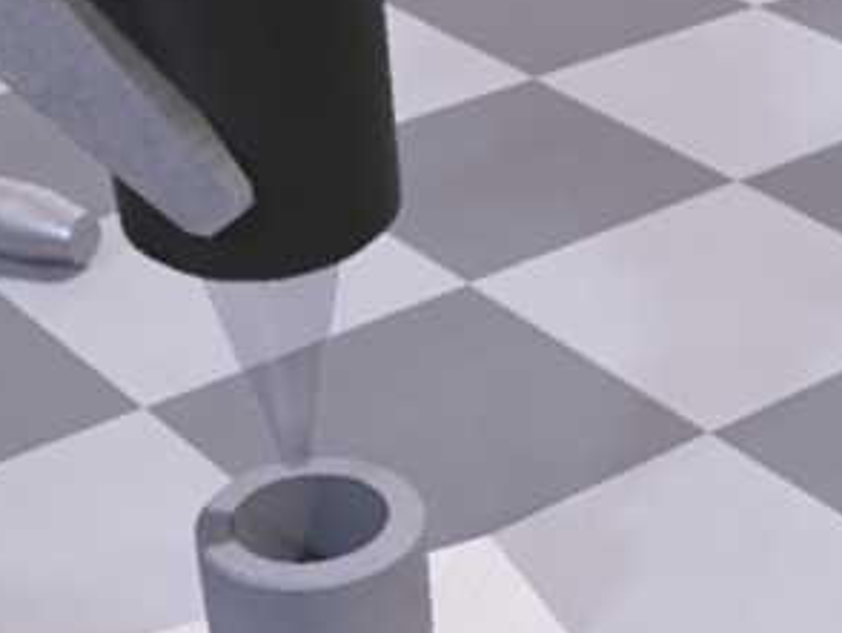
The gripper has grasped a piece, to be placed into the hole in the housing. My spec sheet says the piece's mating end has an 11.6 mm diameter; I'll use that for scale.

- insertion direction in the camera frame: [-0.02, 0.83, 0.56]

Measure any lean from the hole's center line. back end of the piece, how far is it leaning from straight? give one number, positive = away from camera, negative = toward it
-4°
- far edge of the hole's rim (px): [305, 474]
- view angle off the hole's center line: 56°

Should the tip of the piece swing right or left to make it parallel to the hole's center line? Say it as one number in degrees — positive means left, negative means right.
1
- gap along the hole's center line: 6 mm

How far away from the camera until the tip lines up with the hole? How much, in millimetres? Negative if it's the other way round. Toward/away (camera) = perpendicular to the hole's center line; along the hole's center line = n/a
1

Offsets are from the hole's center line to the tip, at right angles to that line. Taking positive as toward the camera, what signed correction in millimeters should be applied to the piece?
-1 mm
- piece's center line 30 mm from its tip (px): [249, 108]
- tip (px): [296, 460]
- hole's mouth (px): [310, 517]
